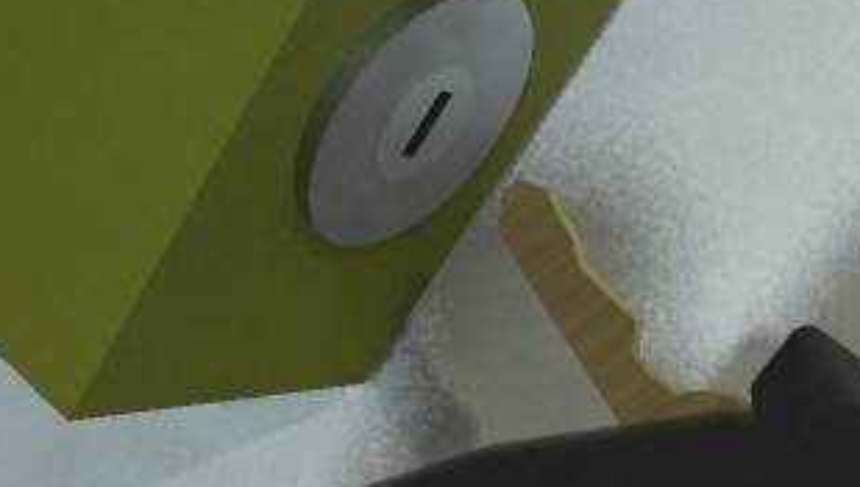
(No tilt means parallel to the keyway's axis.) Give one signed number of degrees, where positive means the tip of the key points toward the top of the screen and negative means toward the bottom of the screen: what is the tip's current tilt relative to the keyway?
17

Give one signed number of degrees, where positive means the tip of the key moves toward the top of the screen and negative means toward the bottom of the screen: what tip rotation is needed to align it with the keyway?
-17

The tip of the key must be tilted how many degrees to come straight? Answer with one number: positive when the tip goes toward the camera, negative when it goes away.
-5°

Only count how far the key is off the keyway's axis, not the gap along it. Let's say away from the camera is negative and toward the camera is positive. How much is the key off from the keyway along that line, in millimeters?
-2.8 mm
